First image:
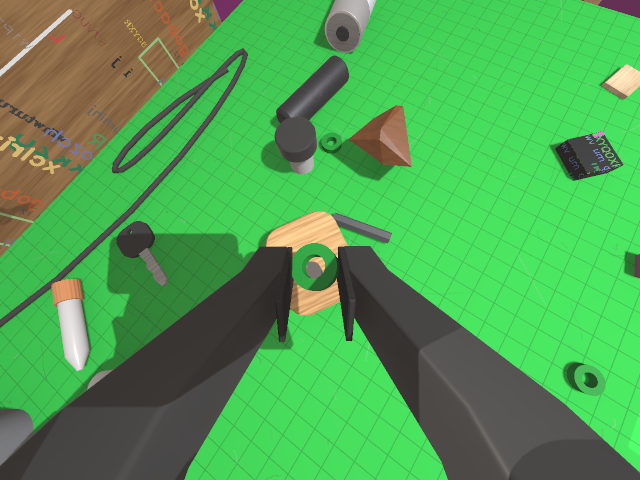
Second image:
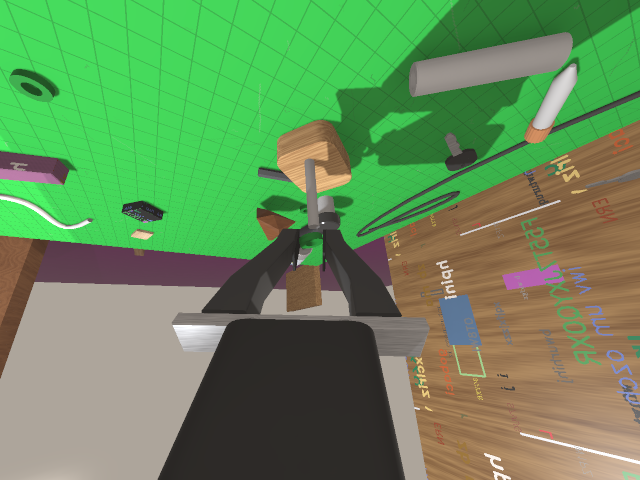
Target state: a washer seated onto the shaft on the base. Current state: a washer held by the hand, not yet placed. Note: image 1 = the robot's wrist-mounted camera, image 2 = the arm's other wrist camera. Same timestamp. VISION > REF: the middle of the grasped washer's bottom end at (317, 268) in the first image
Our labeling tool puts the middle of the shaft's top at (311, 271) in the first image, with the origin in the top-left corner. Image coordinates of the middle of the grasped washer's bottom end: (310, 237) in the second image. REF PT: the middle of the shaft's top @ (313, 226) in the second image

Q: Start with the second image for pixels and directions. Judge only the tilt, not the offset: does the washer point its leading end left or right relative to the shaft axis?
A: left
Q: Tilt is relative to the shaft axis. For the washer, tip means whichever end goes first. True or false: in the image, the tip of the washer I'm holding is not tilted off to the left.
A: False
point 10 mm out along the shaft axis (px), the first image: (308, 267)
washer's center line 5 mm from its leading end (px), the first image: (313, 266)
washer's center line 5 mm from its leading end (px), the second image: (312, 243)
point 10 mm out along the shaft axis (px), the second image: (314, 240)
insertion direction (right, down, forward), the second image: [-0.07, -0.93, 0.35]
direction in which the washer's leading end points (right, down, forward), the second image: [-0.24, -0.91, 0.35]
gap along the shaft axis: 7 mm
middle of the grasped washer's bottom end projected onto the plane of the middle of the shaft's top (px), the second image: (309, 227)
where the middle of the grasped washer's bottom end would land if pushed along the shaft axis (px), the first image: (318, 270)
